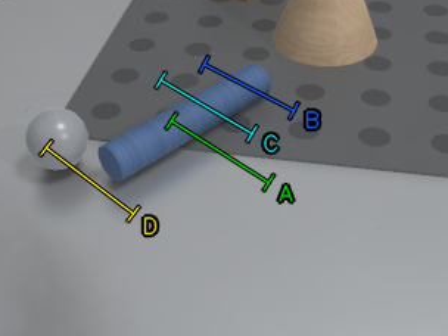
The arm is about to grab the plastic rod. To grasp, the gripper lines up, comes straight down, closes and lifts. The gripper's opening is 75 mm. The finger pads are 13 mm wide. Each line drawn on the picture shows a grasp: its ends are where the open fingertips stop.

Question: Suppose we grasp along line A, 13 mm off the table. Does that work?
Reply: No
